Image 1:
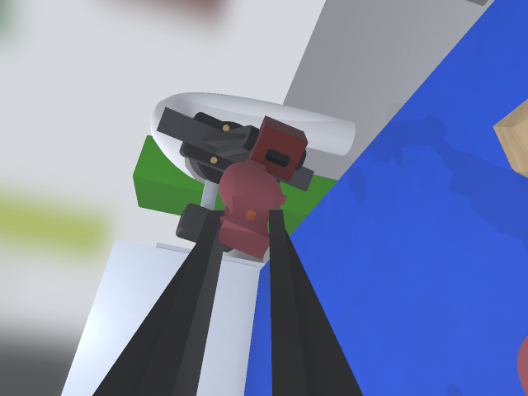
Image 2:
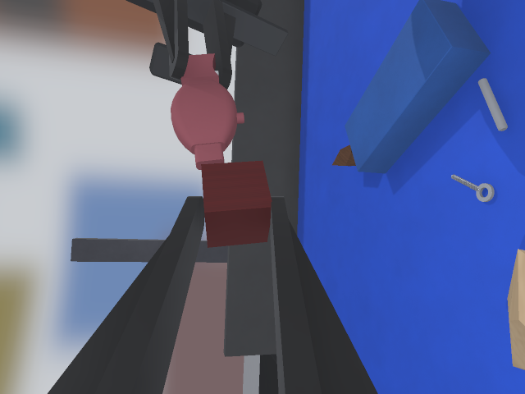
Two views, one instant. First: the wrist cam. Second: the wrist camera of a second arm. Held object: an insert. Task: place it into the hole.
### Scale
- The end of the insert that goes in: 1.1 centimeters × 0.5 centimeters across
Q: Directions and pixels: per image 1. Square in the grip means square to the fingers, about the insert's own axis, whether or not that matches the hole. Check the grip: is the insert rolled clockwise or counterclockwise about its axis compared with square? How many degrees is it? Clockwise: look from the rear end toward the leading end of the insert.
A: 26° clockwise

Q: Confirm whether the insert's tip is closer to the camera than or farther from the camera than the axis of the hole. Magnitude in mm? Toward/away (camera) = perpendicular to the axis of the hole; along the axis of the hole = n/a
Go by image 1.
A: 4.2 mm farther

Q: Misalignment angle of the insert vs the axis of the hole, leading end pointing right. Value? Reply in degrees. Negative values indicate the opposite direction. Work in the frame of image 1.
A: +2

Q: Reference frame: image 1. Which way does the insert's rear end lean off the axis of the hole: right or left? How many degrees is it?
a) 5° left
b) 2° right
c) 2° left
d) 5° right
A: c
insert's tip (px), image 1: (255, 166)
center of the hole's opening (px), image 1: (277, 158)
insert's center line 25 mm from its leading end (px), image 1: (252, 185)
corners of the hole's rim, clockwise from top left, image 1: (269, 147), (291, 156), (286, 168), (264, 159)
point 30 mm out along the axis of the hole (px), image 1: (279, 179)
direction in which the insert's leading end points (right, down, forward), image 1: [0.04, -0.44, 0.90]
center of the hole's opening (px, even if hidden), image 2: (233, 178)
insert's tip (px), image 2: (210, 164)
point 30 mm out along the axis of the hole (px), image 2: (226, 130)
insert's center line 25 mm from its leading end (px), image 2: (205, 122)
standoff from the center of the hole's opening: 0.3 mm
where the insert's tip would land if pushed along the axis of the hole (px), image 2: (210, 165)
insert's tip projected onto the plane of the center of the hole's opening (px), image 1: (255, 166)
